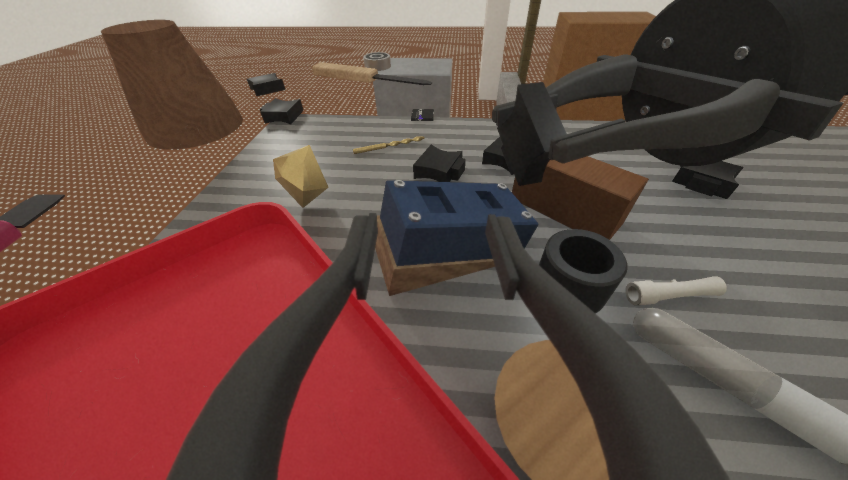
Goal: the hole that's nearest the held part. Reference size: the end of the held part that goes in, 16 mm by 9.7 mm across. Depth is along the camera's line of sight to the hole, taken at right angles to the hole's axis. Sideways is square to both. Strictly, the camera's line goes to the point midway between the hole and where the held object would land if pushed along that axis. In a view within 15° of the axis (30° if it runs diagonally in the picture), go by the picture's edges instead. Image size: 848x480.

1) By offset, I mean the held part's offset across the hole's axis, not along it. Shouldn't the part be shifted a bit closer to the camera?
Yes
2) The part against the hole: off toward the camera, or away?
away
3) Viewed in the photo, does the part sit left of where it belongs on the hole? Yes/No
No
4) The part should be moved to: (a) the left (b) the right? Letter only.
a
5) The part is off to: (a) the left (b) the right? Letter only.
b
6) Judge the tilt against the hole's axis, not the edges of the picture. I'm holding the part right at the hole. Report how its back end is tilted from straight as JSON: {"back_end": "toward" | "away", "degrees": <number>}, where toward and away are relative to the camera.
{"back_end": "toward", "degrees": 30}
